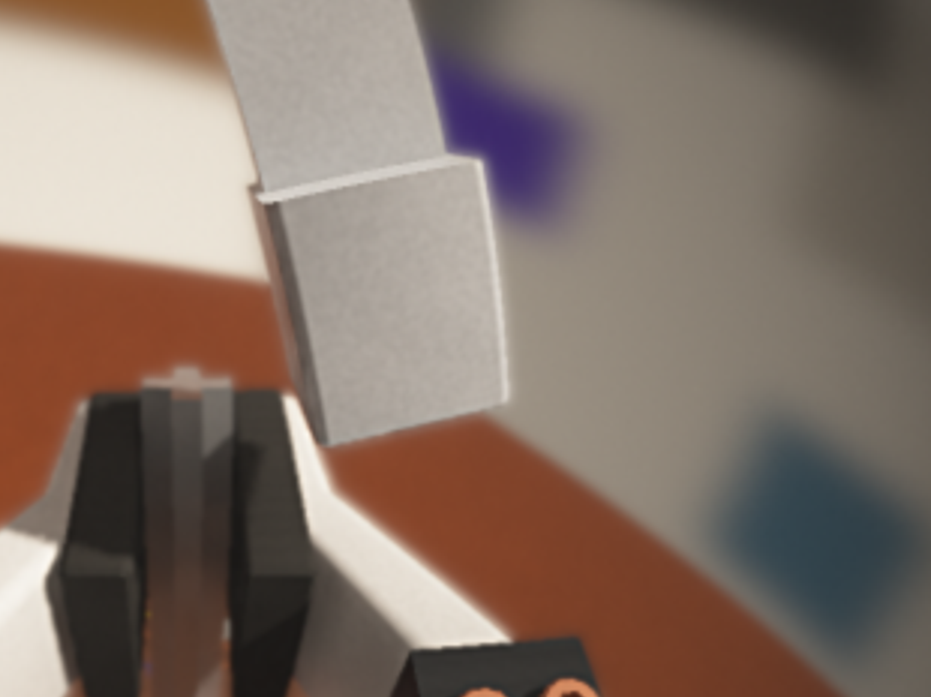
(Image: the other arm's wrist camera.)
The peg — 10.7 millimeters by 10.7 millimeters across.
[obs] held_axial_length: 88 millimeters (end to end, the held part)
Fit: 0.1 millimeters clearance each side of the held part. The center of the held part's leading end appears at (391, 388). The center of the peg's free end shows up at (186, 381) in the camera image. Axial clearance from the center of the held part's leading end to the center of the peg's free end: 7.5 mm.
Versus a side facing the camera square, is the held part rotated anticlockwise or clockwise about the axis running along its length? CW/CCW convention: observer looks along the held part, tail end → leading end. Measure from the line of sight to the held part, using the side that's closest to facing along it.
anticlockwise

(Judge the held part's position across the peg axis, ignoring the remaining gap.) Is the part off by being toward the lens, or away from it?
Toward the lens, 18.7 mm.

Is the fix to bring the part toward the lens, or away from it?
Away from the lens, 18.7 mm.

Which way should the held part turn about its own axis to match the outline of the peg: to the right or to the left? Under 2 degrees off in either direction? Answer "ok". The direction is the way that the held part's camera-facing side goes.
ok

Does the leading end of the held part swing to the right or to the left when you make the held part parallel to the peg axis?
left

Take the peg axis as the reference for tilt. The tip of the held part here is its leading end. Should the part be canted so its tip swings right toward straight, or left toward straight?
Left

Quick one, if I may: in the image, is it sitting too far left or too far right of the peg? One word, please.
right

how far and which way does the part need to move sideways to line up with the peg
20.4 mm left

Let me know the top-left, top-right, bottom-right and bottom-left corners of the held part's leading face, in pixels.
(287, 376), (445, 340), (514, 406), (317, 452)

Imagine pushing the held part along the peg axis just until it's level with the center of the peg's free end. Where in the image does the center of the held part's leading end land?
(381, 466)

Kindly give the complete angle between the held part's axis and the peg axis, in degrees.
13
